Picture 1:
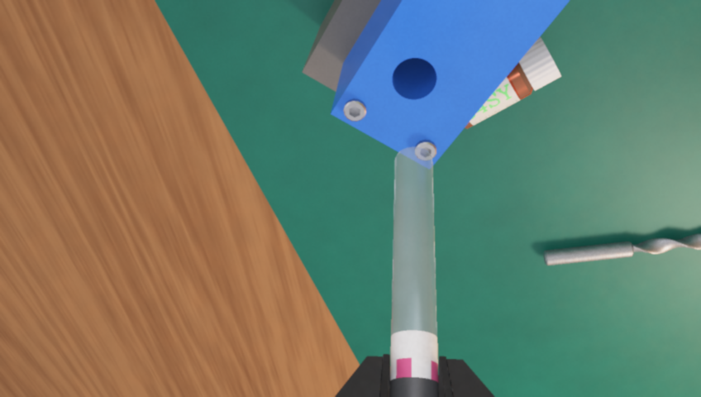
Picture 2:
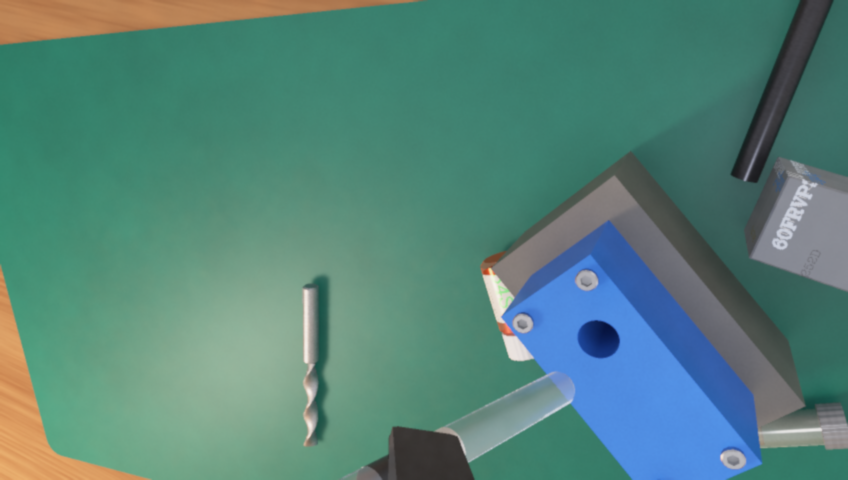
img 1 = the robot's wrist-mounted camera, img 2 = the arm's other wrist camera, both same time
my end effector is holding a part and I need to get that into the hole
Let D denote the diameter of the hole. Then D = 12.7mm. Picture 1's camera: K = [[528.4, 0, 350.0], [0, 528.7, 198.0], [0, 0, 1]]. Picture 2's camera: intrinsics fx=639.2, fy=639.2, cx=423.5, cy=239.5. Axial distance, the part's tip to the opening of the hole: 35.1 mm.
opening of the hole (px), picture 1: x=414, y=79
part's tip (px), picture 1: x=413, y=157
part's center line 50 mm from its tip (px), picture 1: x=414, y=371
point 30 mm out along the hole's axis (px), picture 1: x=416, y=129
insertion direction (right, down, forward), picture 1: [0.08, -0.59, 0.81]
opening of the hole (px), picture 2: x=598, y=339
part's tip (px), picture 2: x=561, y=387
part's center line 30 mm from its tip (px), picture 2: x=489, y=426
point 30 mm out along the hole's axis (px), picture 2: x=581, y=386
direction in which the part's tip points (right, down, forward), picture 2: [0.70, -0.13, 0.71]
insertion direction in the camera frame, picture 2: [0.39, -0.28, 0.88]
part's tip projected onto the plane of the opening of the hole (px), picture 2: x=584, y=332
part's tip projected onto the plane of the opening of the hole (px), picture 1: x=412, y=94

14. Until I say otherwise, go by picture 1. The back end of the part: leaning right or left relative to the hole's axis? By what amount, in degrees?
left, 1°

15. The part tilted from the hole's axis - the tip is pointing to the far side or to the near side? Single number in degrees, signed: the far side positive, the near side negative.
-22

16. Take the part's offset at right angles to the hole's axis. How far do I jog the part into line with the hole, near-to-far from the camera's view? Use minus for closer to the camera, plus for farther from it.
-4.6 mm

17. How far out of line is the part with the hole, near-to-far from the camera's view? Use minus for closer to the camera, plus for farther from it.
+4.6 mm

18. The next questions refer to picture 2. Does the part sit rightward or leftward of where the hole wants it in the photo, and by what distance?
Leftward, 4.6 mm

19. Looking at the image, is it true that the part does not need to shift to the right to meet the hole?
No
